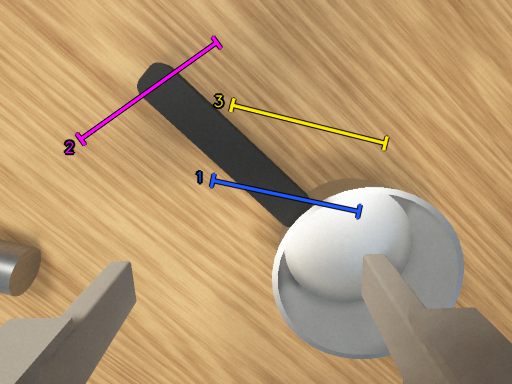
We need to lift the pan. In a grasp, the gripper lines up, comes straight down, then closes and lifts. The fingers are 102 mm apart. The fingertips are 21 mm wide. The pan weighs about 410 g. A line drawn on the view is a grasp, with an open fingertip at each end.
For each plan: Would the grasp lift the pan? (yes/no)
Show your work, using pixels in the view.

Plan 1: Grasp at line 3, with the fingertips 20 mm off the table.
Open fingertips: (232, 105) and (385, 143)
Way in: a finger hits the pan at (210, 107).
Answer: no
